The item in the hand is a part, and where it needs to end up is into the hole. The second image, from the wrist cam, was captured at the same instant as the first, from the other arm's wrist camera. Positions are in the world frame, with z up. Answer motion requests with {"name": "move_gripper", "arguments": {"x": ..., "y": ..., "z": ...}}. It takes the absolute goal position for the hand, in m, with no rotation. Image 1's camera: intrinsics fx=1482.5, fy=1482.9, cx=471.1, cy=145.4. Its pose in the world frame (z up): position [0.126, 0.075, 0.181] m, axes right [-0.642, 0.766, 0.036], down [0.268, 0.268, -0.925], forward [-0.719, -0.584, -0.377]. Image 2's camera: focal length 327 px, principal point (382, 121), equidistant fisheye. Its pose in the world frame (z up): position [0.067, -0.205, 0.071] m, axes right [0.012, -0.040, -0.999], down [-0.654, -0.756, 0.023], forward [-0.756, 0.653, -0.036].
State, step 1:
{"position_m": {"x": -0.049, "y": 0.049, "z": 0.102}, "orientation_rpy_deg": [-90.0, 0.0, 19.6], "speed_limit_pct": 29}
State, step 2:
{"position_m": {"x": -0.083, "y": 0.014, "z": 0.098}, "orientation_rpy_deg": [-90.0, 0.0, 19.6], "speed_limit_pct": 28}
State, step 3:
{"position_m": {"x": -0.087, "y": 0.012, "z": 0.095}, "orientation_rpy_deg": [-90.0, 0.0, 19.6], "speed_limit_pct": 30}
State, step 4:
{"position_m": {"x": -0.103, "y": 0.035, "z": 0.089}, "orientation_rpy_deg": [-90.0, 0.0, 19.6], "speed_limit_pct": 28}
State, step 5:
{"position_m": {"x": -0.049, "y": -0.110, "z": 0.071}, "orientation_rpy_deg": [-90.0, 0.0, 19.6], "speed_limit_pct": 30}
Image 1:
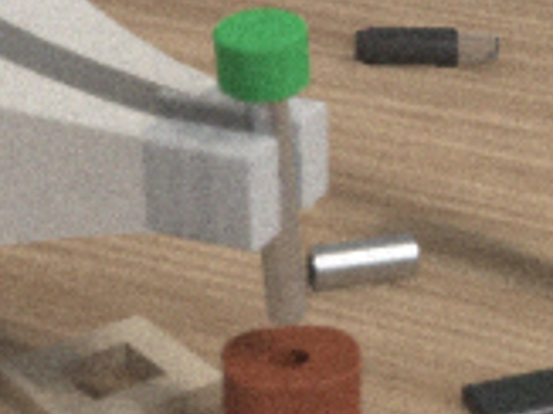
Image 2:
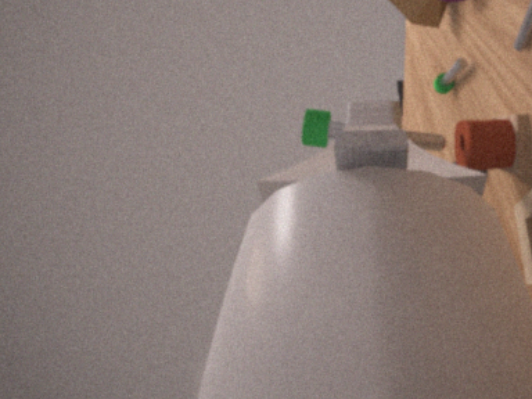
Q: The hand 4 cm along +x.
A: {"name": "move_gripper", "arguments": {"x": -0.009, "y": -0.110, "z": 0.071}}

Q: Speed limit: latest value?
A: 30%

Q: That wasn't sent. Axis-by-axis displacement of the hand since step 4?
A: {"x": 0.054, "y": -0.145, "z": -0.018}
